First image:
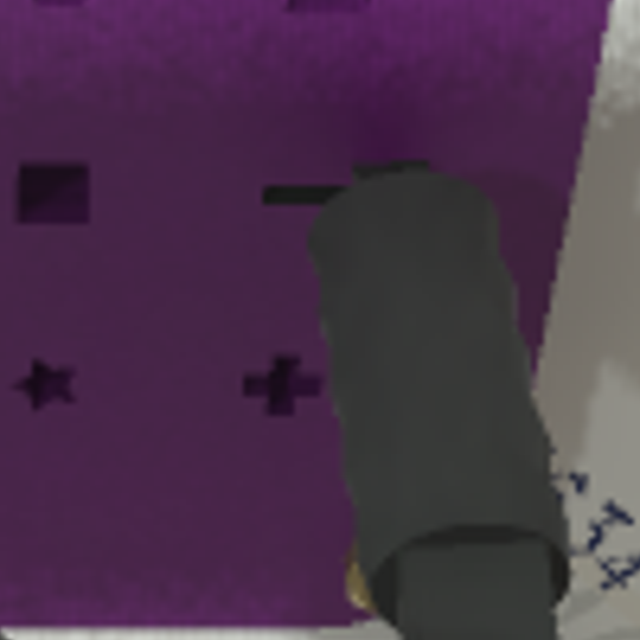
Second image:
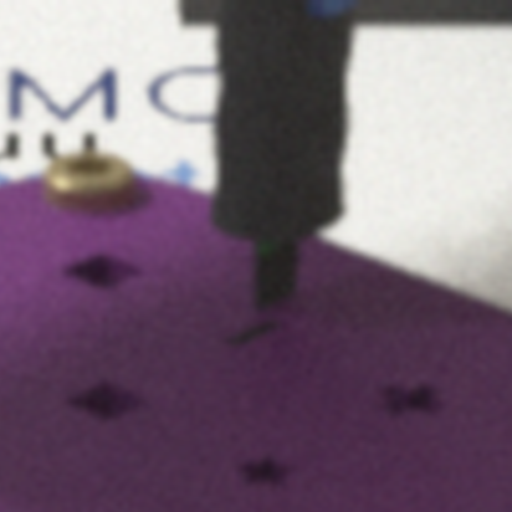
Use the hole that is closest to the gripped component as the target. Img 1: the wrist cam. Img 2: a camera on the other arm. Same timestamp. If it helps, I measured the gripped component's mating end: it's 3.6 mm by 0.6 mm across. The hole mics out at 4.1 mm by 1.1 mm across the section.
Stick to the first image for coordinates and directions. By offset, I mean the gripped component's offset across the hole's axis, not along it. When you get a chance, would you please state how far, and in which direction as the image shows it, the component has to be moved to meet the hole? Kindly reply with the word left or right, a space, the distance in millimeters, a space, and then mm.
left 4.1 mm
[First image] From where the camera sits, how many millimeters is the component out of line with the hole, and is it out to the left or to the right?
4.1 mm, to the right
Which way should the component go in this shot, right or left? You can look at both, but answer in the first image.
It should go left.
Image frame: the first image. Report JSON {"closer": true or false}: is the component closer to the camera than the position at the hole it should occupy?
{"closer": true}
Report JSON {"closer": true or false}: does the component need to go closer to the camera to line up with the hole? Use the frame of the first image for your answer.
{"closer": false}
